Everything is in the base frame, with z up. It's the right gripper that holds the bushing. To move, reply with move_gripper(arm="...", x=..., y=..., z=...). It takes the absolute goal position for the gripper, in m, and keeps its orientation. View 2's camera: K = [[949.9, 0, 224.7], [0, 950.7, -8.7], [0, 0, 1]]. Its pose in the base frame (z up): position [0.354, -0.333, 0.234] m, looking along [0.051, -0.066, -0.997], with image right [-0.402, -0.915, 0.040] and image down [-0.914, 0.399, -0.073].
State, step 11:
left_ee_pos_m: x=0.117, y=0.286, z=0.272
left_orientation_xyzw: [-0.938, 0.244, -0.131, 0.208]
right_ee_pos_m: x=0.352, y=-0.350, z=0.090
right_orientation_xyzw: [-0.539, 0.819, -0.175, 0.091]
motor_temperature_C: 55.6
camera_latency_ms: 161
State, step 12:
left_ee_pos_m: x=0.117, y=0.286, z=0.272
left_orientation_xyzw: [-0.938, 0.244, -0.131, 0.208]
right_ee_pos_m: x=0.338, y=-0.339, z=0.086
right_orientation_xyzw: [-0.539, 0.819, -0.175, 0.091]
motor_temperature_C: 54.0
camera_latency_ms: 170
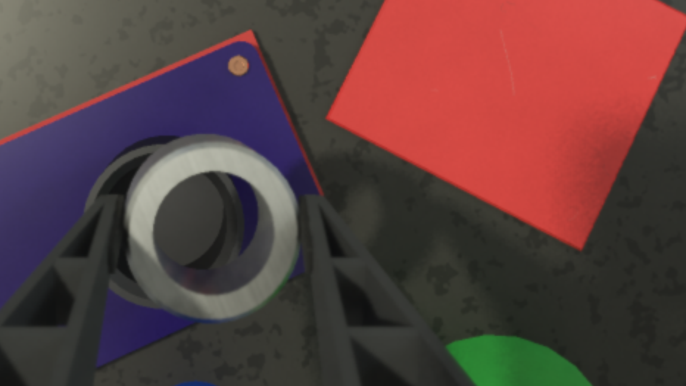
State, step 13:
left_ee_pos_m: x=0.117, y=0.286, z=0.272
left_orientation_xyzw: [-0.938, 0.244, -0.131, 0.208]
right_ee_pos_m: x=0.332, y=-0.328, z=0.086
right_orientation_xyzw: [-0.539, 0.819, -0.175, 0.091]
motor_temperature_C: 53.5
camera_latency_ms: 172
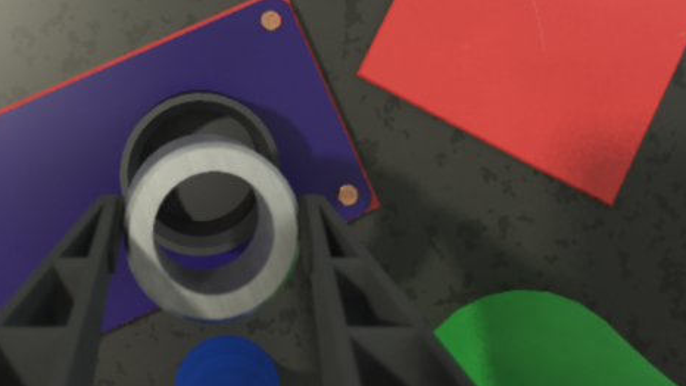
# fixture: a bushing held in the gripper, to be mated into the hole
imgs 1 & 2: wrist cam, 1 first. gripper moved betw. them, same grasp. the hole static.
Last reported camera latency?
172 ms

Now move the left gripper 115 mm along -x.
move_gripper(arm="left", x=0.002, y=0.286, z=0.272)

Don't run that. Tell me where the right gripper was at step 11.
x=0.352, y=-0.350, z=0.090

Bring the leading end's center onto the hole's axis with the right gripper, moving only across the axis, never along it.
move_gripper(arm="right", x=0.334, y=-0.329, z=0.086)
